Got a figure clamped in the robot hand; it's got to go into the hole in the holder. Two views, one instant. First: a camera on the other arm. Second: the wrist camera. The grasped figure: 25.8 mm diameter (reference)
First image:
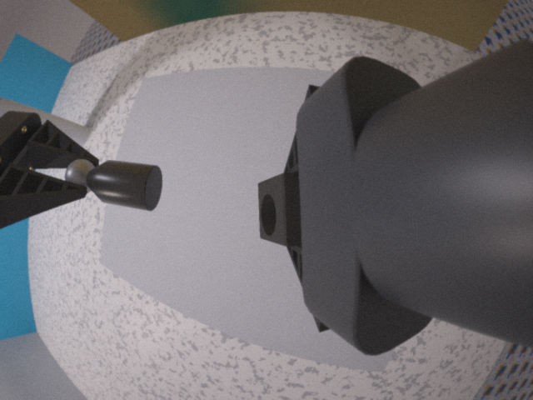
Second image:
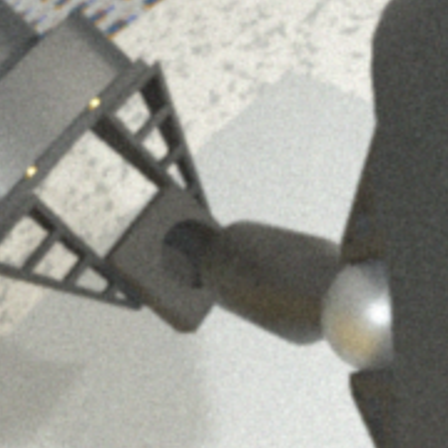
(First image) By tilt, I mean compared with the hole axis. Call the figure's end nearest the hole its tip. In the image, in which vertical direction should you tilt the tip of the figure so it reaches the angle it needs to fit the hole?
Up

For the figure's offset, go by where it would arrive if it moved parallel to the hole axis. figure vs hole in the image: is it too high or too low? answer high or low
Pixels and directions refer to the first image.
high

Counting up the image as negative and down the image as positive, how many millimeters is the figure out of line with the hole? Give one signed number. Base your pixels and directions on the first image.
-16.9 mm

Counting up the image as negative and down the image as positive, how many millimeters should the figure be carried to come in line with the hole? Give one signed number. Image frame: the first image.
+16.9 mm

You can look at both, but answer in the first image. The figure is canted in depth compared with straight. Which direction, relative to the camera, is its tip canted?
Toward the camera

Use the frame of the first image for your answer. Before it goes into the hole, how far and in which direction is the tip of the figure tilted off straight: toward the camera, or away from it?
14° toward the camera

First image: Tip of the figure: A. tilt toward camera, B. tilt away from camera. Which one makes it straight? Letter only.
B
